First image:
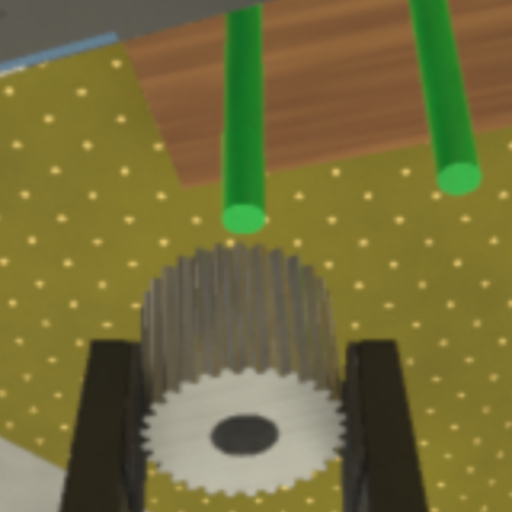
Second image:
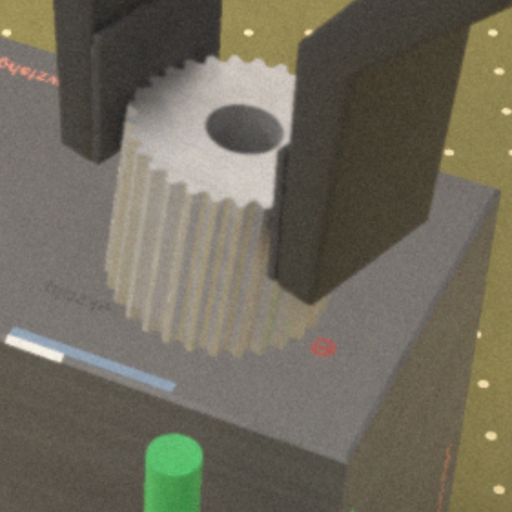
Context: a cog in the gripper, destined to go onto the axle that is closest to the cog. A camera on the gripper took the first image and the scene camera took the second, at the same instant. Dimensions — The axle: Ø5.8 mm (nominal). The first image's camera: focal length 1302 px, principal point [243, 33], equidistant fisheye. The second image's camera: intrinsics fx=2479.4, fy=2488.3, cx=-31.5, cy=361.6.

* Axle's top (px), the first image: [243, 219]
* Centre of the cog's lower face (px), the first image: [236, 310]
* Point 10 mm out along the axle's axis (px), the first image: [243, 277]
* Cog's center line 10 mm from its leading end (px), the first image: [240, 374]
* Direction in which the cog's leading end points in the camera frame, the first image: [-0.05, -0.55, 0.83]
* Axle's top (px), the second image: [174, 455]
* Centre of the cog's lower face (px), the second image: [216, 277]
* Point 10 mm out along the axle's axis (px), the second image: [177, 387]
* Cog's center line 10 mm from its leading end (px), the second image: [231, 200]
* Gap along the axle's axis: 20 mm
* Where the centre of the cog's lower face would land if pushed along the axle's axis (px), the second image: [208, 420]
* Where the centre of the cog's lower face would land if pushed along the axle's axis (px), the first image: [236, 186]

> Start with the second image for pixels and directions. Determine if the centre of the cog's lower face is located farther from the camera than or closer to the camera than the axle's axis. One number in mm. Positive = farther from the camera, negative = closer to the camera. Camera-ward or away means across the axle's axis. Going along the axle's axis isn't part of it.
5

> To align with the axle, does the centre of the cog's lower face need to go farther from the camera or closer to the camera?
Closer

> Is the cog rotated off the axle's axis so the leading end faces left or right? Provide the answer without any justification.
Left

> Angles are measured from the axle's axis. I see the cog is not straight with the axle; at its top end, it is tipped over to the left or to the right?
It is tipped to the right.

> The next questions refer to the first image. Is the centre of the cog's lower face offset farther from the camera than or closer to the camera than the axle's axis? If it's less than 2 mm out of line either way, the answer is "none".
Closer
